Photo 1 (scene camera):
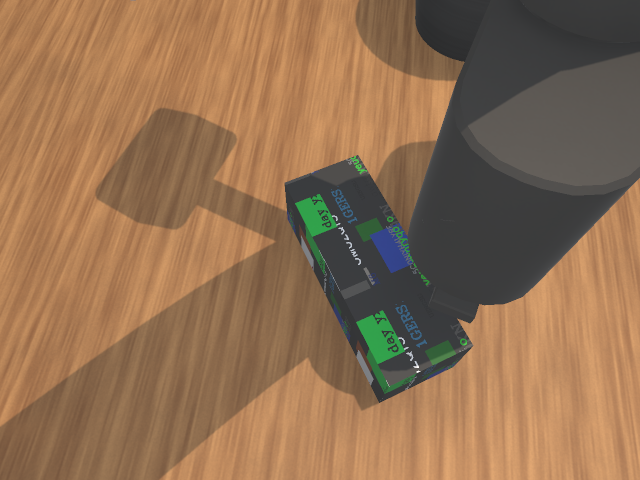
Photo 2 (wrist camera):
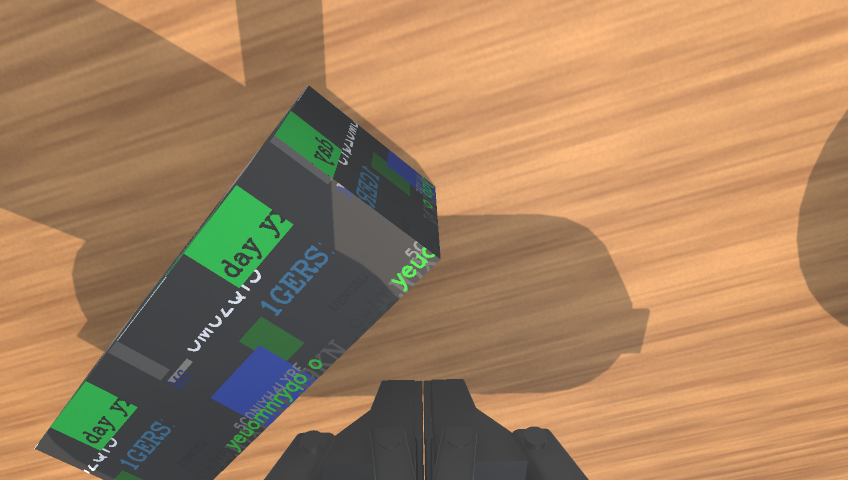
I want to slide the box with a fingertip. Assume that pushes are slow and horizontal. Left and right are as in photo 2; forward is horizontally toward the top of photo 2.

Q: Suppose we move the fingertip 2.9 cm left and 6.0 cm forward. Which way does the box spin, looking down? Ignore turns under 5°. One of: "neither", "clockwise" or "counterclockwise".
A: counterclockwise
